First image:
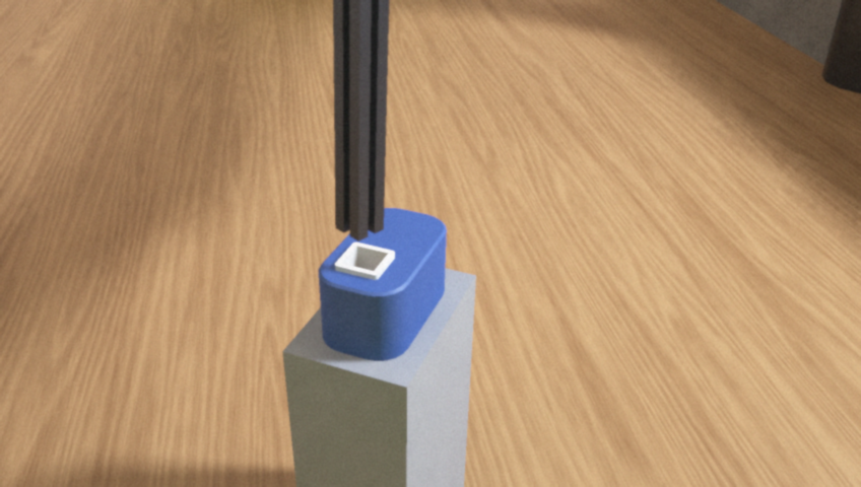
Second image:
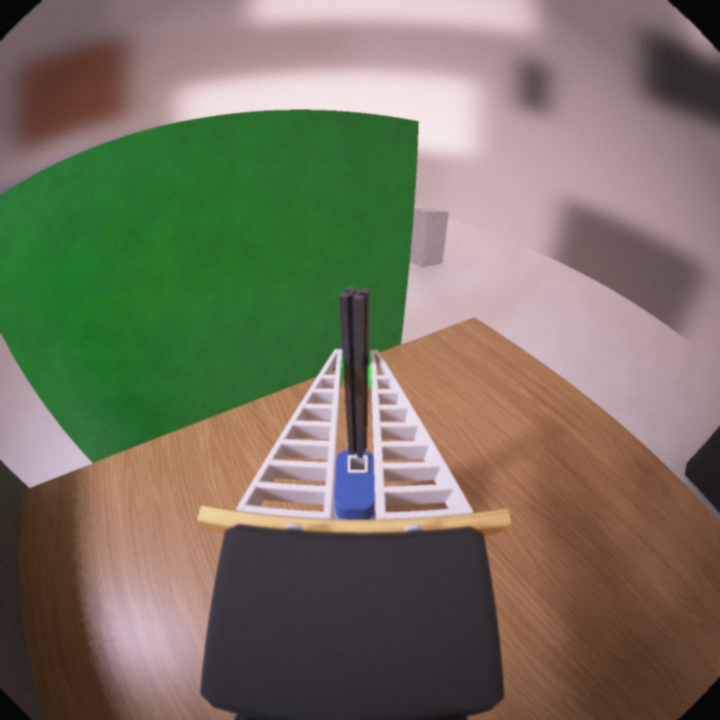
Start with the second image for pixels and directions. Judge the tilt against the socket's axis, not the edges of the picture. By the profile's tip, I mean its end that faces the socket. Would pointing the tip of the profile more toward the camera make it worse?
No
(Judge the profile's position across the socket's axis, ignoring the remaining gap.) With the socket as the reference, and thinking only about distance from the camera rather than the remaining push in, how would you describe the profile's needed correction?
Closer to the camera
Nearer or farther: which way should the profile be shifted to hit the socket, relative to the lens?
Nearer
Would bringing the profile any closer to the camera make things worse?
No
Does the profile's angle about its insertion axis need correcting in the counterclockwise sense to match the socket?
Yes.
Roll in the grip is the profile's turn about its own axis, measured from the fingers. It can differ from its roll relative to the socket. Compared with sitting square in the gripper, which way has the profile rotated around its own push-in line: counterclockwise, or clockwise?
It has rotated clockwise, by 22 degrees.
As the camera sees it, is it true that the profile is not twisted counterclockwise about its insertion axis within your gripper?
Yes
